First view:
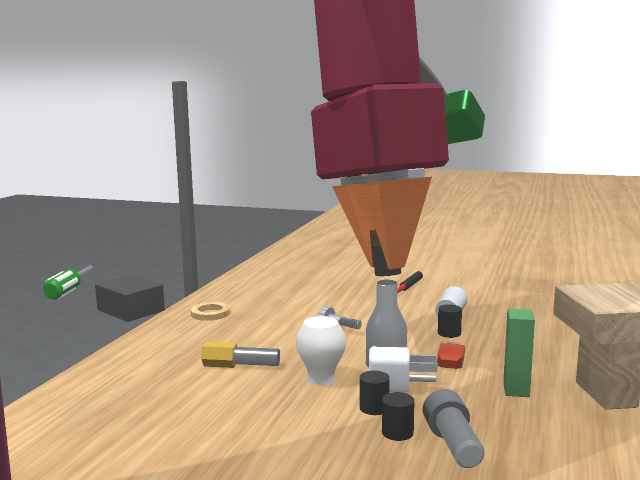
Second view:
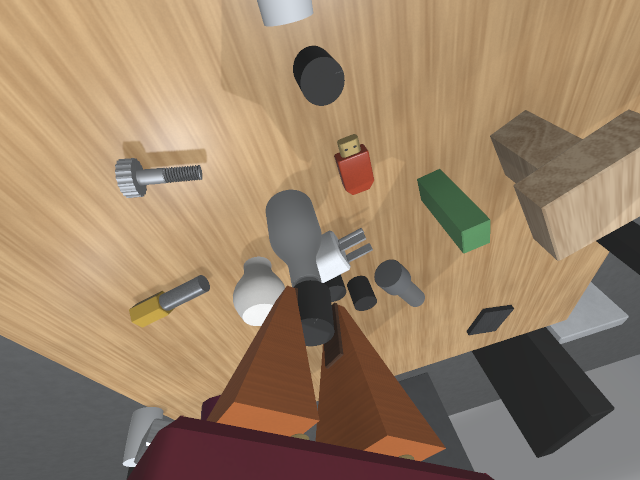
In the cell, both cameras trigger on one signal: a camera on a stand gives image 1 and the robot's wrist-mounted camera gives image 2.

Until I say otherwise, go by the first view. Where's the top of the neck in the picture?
(387, 282)
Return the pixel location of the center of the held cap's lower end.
(388, 274)
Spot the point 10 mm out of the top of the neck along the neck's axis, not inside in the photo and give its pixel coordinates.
(387, 269)
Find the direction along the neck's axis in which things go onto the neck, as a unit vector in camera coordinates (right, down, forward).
[0.01, 0.97, 0.24]
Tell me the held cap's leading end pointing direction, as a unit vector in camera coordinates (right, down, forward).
[0.09, 0.99, 0.07]
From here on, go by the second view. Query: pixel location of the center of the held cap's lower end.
(310, 294)
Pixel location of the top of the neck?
(307, 285)
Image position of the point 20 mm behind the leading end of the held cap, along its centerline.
(311, 328)
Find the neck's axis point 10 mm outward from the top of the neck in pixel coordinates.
(310, 301)
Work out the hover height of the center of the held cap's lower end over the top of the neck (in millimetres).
6 mm
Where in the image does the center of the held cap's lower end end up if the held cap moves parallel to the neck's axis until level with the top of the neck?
(308, 284)
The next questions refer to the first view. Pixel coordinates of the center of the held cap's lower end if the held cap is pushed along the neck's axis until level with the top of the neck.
(388, 282)
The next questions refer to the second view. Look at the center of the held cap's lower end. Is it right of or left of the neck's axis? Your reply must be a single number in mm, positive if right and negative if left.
1
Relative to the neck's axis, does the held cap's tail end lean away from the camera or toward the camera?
Toward
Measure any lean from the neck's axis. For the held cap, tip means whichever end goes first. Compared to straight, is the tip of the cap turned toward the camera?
No
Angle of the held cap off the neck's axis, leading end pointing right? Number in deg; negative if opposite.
8
